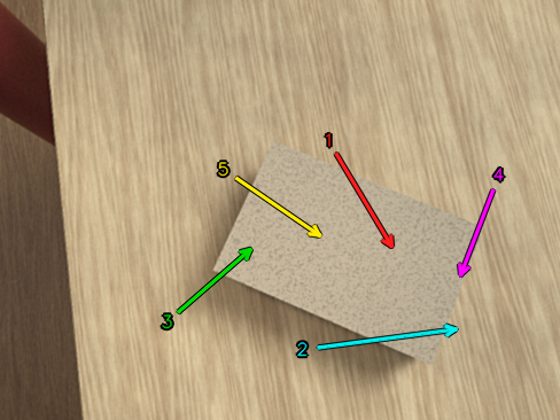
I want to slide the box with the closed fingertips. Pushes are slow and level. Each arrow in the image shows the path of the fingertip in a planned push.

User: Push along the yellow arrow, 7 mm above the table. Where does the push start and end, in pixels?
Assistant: From (236, 178) to (319, 235)

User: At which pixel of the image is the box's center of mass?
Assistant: (347, 252)

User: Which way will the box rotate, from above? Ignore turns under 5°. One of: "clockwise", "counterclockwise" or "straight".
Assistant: straight
